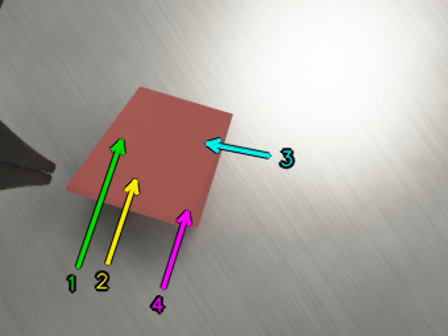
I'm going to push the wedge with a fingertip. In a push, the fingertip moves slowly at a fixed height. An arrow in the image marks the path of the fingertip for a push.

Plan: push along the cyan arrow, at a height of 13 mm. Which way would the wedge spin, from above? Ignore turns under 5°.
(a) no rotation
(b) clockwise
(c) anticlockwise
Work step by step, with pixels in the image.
The push goes from (268, 155) to (207, 143).
In the image, it goes mostly left.
The center of mass is at (157, 168).
The push's line passes above the center of mass.
Pushing left, above the center of mass, turns it counterclockwise.
Answer: c
